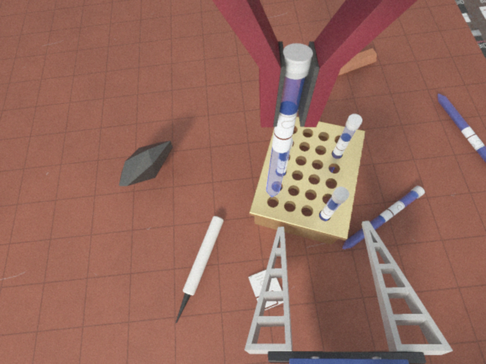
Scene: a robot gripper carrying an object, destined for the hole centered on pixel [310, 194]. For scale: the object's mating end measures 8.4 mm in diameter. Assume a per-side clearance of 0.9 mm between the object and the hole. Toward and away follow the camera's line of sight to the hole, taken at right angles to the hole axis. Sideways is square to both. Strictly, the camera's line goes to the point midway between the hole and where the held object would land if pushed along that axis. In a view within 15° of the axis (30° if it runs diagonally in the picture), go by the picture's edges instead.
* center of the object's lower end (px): [271, 195]
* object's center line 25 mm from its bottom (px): [275, 173]
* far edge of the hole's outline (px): [312, 189]
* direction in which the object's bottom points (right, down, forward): [0.00, 0.53, 0.85]
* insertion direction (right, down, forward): [0.06, 0.37, 0.93]
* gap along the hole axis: 70.8 mm
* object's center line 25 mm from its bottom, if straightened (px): [273, 180]
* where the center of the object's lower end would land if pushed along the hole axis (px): [268, 222]

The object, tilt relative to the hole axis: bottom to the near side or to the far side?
near side

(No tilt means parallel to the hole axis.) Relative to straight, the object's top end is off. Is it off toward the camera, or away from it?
away

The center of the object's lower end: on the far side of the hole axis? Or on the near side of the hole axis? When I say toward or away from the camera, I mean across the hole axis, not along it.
near side
